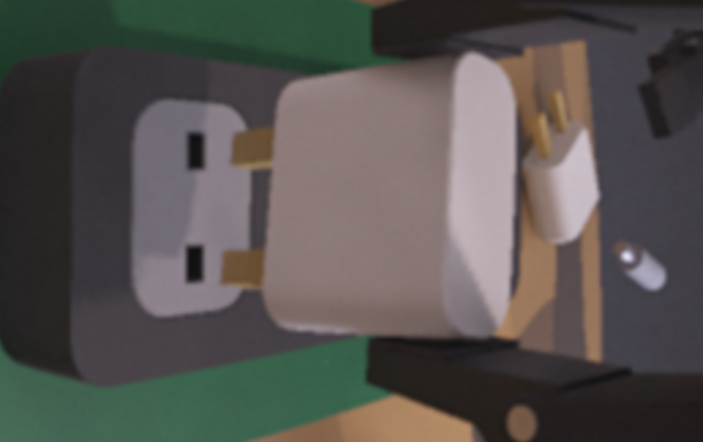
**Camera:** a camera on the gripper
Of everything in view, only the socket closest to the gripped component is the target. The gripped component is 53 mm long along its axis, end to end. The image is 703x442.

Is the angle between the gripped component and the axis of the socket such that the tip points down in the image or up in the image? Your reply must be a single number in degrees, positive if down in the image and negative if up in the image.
4

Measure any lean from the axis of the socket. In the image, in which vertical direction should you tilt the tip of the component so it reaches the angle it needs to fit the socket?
Up

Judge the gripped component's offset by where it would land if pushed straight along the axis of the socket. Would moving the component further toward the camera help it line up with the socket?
No

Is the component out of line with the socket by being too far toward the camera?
Yes

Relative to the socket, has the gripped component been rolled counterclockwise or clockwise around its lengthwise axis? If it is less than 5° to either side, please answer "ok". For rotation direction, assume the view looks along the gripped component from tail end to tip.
Clockwise

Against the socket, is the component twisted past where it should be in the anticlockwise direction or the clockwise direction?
clockwise

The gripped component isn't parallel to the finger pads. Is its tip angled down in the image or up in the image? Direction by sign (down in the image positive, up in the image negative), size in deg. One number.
4

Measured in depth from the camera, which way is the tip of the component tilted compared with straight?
Away from the camera

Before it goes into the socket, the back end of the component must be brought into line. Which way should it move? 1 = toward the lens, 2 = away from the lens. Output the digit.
2

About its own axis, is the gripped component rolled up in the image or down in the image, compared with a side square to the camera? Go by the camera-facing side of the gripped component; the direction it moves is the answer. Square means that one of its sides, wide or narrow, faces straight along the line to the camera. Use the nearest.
Up

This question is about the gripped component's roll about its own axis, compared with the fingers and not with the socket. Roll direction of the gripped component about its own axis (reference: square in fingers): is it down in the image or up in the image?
Up
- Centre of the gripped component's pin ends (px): (232, 209)
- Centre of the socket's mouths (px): (195, 207)
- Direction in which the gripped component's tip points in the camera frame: [-0.64, 0.07, 0.77]
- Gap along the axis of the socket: 0.0115 m
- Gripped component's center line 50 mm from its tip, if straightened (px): (477, 218)
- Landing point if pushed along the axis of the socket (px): (187, 207)
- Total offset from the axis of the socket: 0.0022 m
